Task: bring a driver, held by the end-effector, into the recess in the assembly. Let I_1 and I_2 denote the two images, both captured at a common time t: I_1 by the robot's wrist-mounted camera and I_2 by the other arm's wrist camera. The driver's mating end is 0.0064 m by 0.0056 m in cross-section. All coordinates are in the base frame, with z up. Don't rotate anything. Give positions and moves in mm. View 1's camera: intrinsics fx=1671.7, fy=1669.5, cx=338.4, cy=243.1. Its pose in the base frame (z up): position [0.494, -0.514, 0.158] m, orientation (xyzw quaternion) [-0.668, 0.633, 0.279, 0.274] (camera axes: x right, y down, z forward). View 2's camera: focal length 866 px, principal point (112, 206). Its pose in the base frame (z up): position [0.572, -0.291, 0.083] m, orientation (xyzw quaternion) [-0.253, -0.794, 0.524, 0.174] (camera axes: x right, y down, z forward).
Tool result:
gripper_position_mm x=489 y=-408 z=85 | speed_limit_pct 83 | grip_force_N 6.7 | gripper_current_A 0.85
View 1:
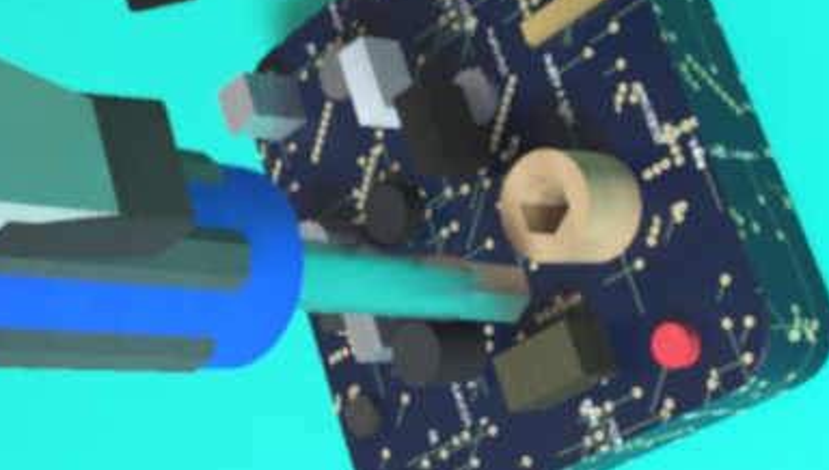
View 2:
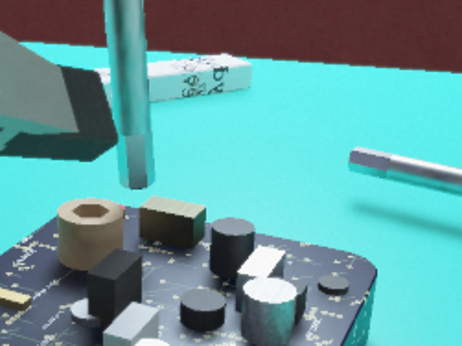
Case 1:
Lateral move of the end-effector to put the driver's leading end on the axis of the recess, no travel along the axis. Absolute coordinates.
x=498 y=-409 z=85
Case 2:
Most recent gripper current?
0.85 A
